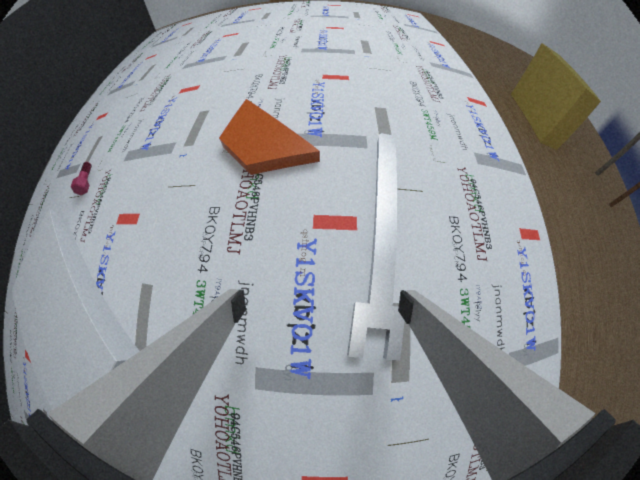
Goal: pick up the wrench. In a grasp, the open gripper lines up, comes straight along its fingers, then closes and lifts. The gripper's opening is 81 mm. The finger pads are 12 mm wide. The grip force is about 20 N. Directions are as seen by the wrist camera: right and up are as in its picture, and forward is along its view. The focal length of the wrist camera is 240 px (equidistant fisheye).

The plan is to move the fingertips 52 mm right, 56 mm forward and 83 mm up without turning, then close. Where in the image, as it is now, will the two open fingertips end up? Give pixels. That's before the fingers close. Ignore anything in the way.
(336, 171) and (434, 176)

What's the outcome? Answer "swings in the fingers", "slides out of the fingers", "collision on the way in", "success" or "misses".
misses

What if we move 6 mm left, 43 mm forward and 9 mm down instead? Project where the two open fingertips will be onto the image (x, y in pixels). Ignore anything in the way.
(256, 297) and (371, 298)

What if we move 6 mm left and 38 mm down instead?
(239, 361) and (382, 363)

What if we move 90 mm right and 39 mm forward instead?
(393, 285) and (485, 280)

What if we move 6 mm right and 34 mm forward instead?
(269, 287) and (390, 287)
